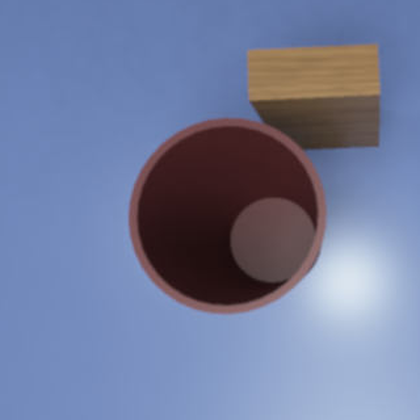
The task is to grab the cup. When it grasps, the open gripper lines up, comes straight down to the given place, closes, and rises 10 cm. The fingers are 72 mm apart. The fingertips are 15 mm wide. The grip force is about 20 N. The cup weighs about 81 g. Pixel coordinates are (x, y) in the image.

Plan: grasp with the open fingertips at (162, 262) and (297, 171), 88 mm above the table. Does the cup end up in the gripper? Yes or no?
No
